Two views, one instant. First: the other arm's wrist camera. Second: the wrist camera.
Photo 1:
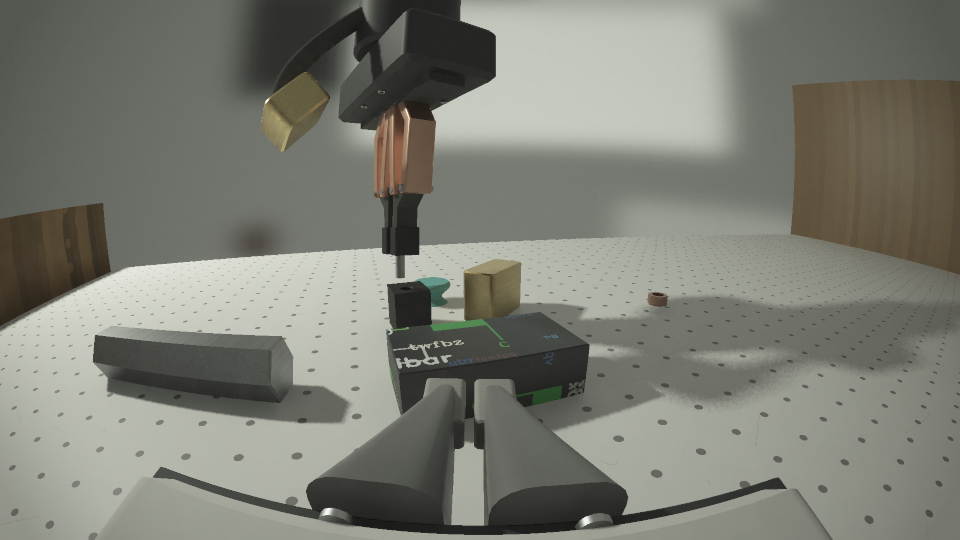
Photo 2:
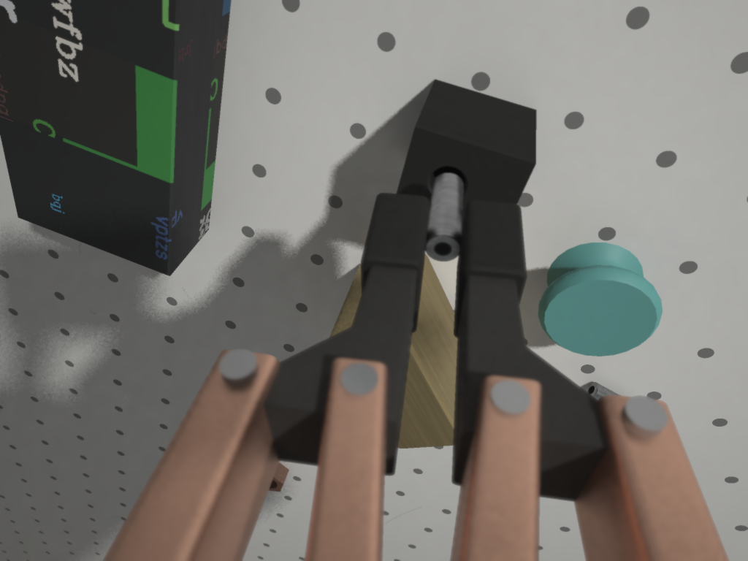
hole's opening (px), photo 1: (406, 288)
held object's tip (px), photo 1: (400, 277)
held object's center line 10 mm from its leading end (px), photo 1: (400, 262)
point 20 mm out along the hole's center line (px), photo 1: (405, 259)
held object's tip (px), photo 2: (447, 186)
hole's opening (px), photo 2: (447, 183)
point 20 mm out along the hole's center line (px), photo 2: (434, 234)
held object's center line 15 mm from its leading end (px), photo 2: (444, 231)
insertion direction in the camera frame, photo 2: [0.23, -0.63, 0.74]
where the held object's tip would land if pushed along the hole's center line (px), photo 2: (452, 168)
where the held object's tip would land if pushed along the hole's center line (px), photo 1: (400, 289)

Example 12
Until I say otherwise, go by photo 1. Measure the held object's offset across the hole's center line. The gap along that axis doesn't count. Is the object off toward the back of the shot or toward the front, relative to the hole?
Toward the front

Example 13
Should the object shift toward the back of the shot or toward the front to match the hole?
Toward the back

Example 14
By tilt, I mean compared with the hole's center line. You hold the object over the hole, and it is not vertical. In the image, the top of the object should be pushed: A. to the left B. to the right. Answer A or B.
A

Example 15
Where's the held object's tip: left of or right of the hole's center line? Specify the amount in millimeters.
left, 3.9 mm

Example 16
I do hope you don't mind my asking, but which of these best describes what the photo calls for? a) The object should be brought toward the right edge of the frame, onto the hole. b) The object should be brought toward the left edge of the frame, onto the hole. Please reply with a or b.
a

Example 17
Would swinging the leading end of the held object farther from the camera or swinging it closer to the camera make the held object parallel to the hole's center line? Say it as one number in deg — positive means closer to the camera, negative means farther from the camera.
-6

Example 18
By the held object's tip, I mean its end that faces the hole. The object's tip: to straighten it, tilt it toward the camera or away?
Away, by 6°.

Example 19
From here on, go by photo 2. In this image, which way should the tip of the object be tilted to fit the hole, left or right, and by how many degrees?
Right, 6 degrees

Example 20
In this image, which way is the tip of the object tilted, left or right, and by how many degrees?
Left, 6 degrees
